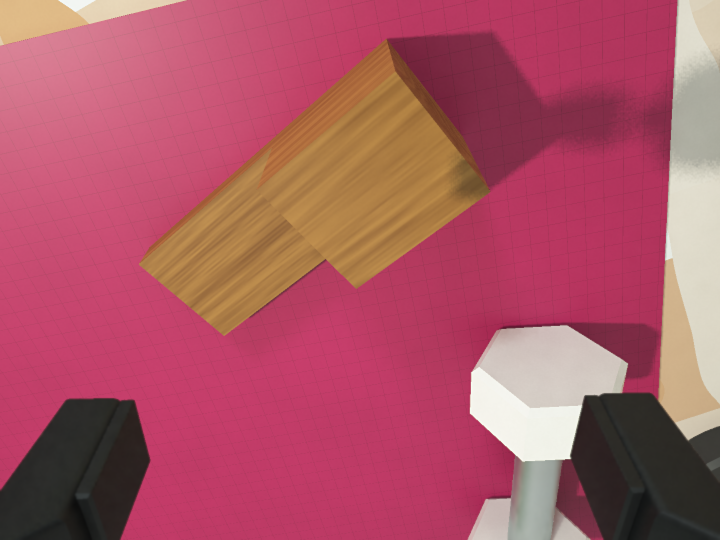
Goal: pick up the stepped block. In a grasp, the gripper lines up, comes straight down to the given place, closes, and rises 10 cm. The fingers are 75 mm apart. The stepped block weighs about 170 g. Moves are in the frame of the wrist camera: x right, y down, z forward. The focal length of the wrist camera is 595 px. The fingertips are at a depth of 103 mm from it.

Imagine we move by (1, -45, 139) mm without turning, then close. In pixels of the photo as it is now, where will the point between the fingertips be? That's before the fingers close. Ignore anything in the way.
(361, 225)

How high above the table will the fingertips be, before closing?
35 mm

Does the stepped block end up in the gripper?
No.
